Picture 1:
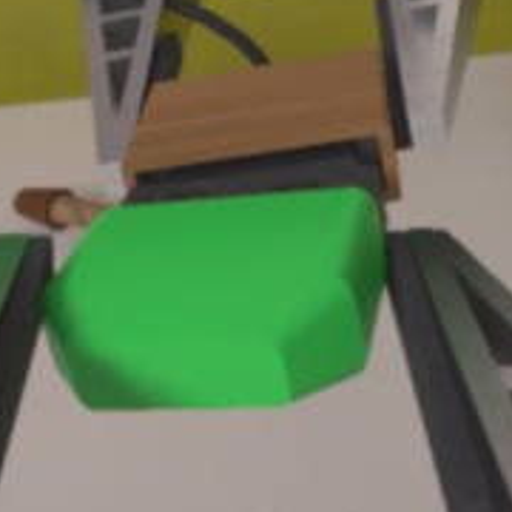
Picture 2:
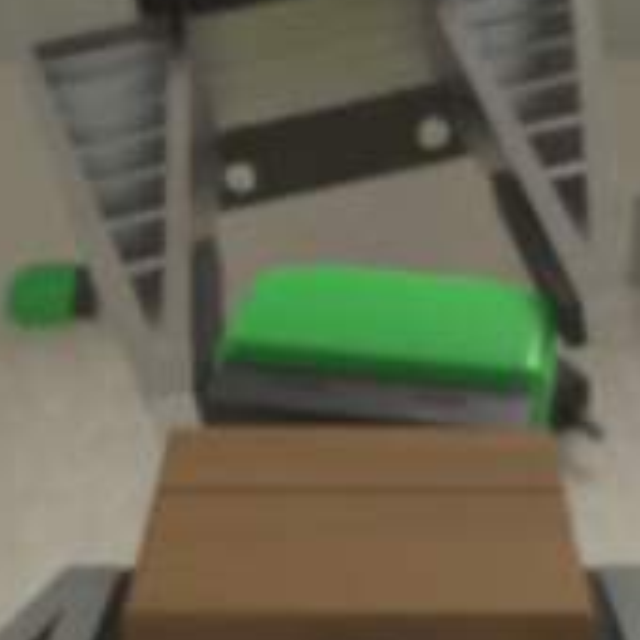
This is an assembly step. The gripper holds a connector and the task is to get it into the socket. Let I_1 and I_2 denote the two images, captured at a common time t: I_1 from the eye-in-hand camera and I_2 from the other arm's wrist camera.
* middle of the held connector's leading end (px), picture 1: (256, 202)
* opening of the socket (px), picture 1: (259, 181)
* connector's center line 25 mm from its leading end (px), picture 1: (189, 346)
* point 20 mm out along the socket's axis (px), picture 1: (246, 280)
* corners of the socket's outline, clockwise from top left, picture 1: (133, 172), (378, 134), (389, 191), (147, 226)
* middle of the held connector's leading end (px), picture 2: (361, 449)
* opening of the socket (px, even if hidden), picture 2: (360, 480)
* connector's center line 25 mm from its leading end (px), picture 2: (406, 321)
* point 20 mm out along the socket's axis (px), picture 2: (362, 365)
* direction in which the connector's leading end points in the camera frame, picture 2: [-0.17, 0.36, -0.91]
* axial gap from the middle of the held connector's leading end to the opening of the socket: 4.8 mm
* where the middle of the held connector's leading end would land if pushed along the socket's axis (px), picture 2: (360, 480)
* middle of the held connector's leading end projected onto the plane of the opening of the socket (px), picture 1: (259, 181)
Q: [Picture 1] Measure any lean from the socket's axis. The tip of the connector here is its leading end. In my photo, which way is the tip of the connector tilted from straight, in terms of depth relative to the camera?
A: Toward the camera
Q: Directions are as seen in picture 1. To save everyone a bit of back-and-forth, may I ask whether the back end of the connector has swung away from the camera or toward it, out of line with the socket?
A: Away
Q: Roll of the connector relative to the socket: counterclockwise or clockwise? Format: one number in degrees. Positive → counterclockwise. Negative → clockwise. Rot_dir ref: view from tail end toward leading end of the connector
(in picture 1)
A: +1
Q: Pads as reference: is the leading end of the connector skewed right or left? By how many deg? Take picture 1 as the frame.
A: right, 16 degrees
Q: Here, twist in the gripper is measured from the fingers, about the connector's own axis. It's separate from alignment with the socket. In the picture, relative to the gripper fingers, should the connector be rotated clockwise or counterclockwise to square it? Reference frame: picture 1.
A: It should be rotated clockwise.
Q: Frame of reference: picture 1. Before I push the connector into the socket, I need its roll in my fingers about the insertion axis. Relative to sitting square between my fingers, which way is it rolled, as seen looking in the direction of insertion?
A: Counterclockwise
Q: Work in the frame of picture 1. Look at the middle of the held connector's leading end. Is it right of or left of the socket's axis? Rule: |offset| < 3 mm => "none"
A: none
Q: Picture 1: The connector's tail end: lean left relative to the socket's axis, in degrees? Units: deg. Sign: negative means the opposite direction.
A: +10
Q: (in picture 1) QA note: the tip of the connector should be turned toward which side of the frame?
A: Left
